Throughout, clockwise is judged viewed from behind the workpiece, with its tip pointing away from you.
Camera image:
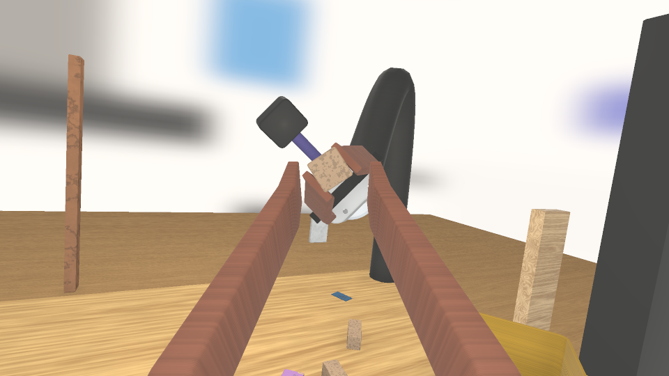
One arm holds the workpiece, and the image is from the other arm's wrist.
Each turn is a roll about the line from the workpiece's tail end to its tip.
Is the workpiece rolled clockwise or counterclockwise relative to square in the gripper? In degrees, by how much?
Counterclockwise, 11 deg

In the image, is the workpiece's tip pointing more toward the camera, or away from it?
Toward
